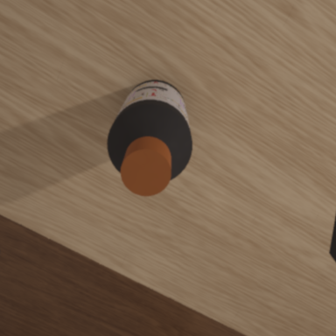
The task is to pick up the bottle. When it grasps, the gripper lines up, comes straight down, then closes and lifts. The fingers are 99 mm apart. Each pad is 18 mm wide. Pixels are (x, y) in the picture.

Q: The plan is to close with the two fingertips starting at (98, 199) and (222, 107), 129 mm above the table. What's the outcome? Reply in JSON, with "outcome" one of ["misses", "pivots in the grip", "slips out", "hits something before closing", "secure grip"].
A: {"outcome": "secure grip"}
